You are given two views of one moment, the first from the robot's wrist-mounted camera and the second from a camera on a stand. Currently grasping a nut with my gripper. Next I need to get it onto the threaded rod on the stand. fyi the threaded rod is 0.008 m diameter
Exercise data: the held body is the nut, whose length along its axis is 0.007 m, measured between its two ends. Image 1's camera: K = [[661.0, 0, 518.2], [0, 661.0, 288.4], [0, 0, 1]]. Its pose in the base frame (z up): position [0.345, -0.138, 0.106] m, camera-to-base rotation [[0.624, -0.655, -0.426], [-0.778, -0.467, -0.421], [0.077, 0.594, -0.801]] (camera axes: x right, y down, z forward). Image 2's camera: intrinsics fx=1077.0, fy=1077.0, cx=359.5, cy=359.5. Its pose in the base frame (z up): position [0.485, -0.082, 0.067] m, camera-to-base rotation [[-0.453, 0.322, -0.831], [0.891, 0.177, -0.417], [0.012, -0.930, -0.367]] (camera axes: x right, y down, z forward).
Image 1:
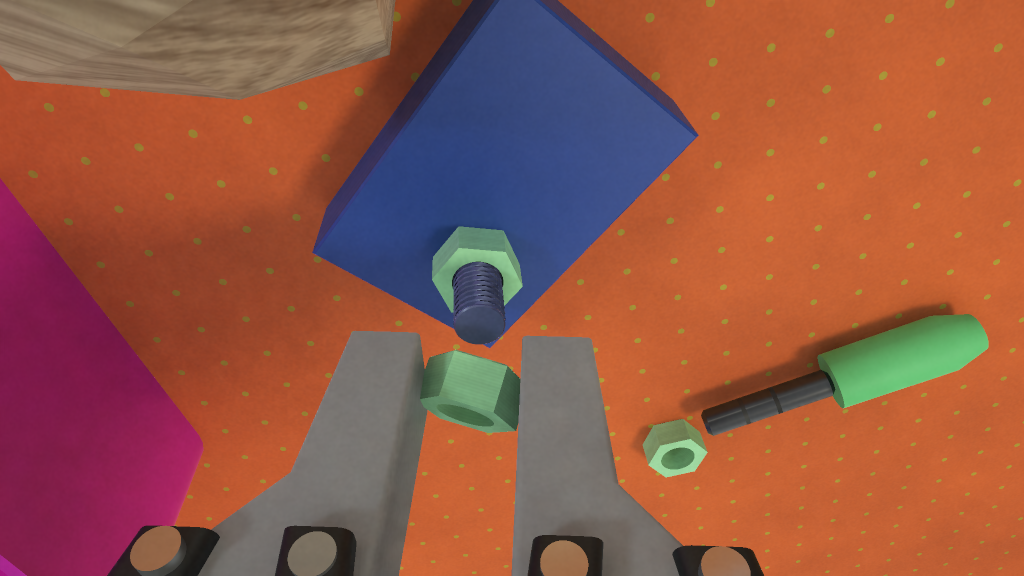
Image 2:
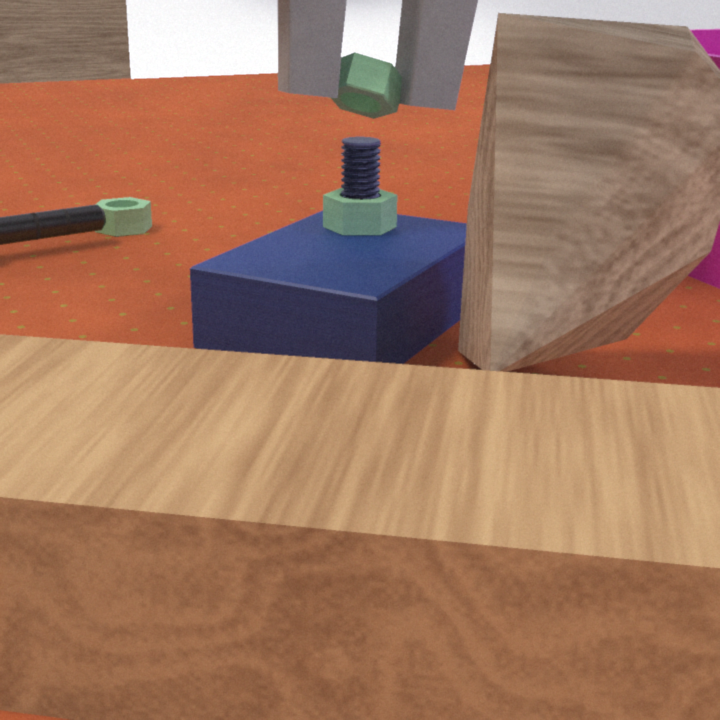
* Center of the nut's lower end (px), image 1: (479,370)
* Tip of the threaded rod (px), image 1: (479,326)
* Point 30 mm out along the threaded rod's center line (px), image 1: (487,496)
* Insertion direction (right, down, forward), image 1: [-0.08, -0.59, 0.80]
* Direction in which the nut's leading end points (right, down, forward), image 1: [0.27, -0.87, 0.42]
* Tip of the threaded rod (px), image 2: (361,139)
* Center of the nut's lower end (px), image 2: (360,102)
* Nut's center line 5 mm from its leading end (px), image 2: (366,79)
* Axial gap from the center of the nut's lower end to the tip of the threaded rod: 6.8 mm
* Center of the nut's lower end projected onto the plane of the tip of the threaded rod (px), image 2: (360,137)
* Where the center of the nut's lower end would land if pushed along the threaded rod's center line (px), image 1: (478,339)
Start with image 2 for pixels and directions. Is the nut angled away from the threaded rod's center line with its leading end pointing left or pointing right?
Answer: Left
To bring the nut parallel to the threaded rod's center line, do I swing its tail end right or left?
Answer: Left
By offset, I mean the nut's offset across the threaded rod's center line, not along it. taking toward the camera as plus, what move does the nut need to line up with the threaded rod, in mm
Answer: +2.6 mm
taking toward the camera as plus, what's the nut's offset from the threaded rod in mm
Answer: -2.6 mm
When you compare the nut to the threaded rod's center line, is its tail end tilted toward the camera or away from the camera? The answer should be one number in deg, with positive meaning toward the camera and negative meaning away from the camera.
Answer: -31.4
